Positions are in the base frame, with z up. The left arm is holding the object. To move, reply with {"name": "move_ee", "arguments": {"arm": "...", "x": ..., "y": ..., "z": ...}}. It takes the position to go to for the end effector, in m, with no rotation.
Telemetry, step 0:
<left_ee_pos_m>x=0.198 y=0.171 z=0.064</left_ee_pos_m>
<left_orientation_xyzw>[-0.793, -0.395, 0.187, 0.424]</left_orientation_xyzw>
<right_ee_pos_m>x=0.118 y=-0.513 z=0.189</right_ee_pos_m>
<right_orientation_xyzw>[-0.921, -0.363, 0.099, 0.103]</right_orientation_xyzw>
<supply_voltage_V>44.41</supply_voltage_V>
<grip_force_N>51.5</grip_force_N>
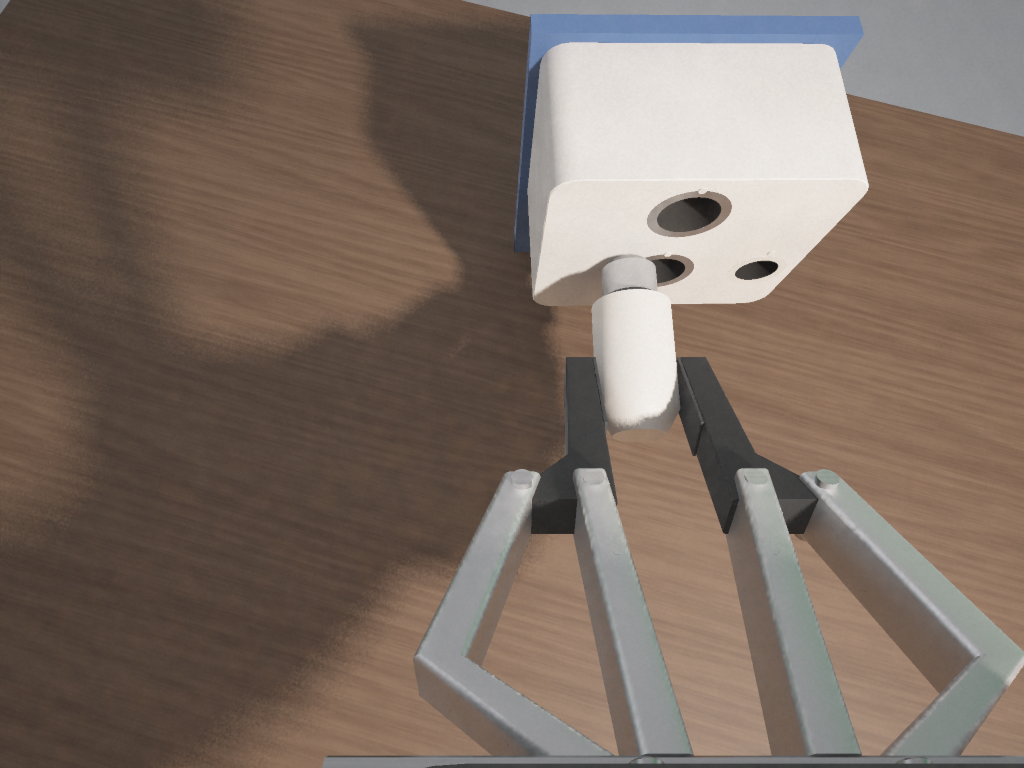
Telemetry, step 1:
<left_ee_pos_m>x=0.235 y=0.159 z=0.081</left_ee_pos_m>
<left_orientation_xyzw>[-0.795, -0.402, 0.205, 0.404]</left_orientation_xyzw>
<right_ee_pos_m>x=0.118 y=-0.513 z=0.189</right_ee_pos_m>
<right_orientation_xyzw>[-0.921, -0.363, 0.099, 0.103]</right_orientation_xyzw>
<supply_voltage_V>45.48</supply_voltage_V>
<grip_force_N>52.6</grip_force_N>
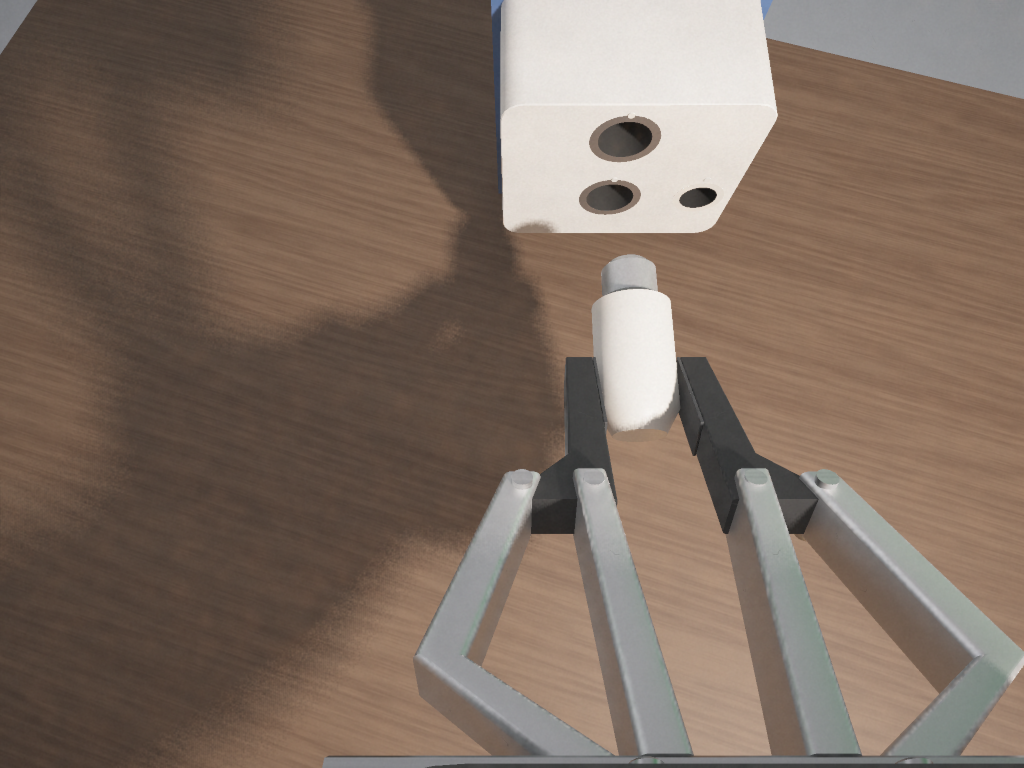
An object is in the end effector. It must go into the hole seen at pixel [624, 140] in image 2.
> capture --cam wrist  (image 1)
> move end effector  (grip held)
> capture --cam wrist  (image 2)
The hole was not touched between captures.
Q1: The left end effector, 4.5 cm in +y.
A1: {"name": "move_ee", "arguments": {"arm": "left", "x": 0.235, "y": 0.204, "z": 0.081}}

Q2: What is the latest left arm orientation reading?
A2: [-0.795, -0.402, 0.205, 0.404]
